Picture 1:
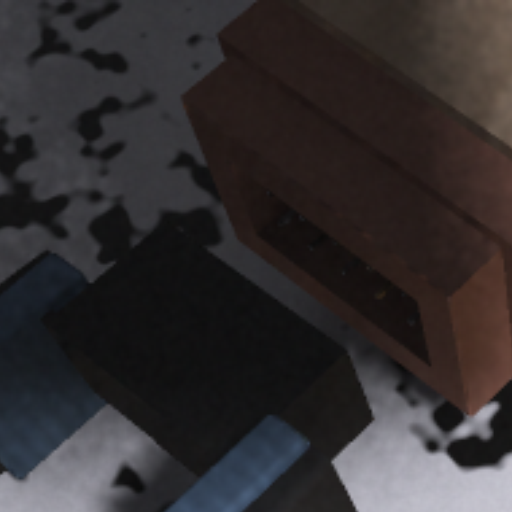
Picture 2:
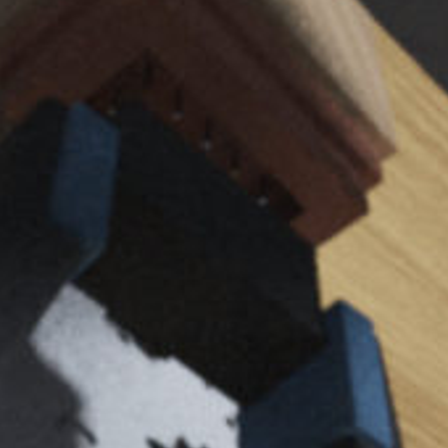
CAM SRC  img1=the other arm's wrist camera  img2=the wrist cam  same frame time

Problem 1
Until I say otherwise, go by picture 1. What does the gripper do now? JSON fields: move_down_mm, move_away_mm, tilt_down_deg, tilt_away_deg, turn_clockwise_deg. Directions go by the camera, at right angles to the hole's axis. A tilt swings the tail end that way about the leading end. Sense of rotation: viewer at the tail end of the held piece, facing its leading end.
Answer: {"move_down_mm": 0.0, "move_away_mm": 0.0, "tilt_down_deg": 0, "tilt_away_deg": 0, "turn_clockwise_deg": 5}

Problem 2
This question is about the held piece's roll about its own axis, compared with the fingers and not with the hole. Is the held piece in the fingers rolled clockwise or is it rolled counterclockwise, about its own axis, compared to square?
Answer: clockwise
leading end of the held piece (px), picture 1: (271, 319)
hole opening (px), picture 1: (331, 265)
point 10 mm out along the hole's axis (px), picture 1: (276, 315)
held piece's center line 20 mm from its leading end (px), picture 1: (156, 424)
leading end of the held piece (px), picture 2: (188, 206)
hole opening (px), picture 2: (190, 163)
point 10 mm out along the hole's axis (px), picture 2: (188, 203)
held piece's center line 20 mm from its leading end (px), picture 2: (184, 300)
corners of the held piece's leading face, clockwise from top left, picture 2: (55, 165), (131, 92), (316, 246), (239, 308)
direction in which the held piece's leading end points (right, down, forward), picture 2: [0.02, -0.61, 0.79]
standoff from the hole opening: 10.9 mm
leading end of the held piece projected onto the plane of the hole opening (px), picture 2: (190, 163)
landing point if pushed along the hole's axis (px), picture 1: (331, 265)
